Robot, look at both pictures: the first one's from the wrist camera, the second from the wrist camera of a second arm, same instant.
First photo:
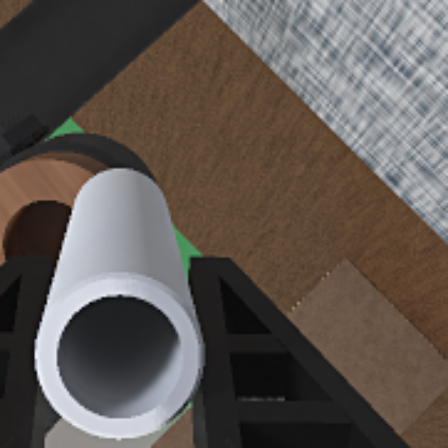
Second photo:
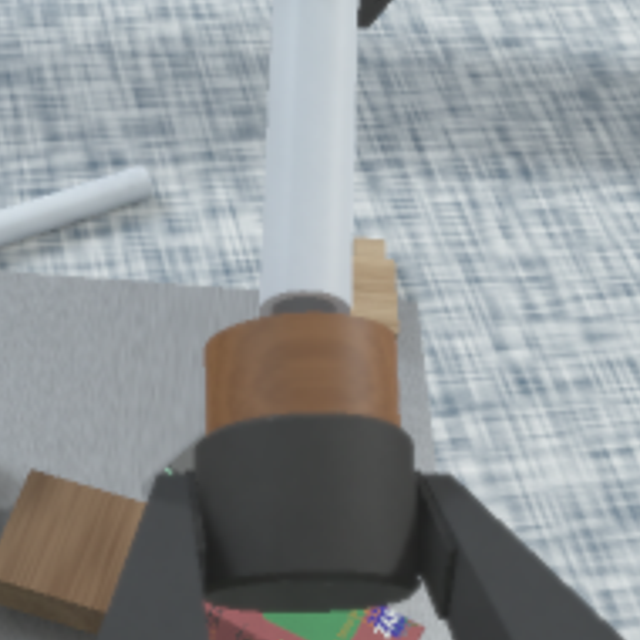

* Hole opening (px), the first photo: (47, 245)
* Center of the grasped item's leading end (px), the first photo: (120, 215)
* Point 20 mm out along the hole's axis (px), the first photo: (19, 269)
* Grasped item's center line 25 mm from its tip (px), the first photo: (120, 245)
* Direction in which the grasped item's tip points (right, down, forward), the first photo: [0.01, -0.08, 1.00]
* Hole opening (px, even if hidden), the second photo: (299, 347)
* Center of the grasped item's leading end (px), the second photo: (304, 312)
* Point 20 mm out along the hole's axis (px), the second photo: (294, 203)
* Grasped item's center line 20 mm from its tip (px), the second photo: (308, 187)
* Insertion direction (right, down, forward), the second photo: [0.00, 0.98, -0.20]
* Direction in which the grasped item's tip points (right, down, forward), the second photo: [-0.08, 0.95, -0.29]
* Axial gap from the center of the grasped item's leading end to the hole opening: 9.7 mm
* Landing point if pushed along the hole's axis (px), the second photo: (306, 378)
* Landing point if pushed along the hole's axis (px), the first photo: (128, 206)
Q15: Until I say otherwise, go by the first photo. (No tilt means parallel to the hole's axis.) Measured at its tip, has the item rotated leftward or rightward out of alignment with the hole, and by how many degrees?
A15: Leftward, 7°
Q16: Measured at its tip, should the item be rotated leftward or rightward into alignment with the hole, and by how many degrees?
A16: Rightward, 7°
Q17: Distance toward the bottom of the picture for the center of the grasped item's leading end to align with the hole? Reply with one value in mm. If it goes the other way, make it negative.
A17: 5.8
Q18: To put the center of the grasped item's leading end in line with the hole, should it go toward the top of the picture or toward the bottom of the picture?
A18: Down
